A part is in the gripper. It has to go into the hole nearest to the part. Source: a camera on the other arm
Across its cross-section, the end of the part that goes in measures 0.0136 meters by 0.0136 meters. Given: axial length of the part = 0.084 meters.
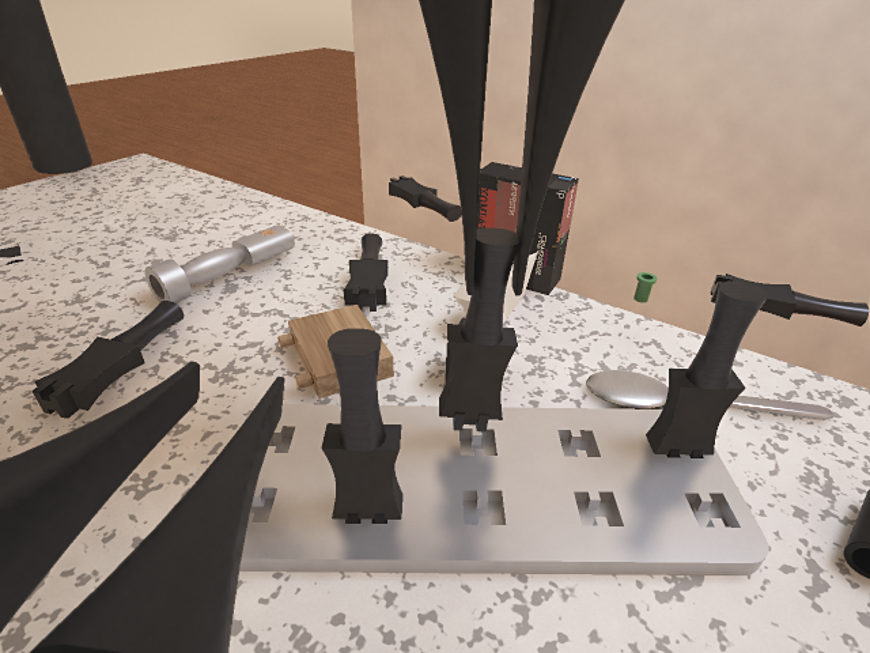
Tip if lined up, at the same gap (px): [479, 422]

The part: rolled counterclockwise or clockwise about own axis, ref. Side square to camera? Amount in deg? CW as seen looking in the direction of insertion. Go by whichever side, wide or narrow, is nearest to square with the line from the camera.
Counterclockwise, 9 deg
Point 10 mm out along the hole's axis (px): [479, 425]

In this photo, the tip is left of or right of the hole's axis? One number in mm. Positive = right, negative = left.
-4.7

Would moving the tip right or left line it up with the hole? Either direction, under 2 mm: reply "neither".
Right
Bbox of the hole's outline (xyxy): [459, 428, 497, 455]
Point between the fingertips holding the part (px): [492, 290]
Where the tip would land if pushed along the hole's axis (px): [467, 439]
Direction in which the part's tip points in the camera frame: [-0.08, 0.81, 0.58]

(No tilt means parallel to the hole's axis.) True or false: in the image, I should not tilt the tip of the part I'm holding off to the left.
True

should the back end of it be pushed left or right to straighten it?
left

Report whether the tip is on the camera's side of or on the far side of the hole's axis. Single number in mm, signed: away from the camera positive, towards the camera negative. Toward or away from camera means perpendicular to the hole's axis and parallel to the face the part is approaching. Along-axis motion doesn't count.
0.7
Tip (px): [468, 419]
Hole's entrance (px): [477, 441]
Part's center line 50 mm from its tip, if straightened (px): [476, 321]
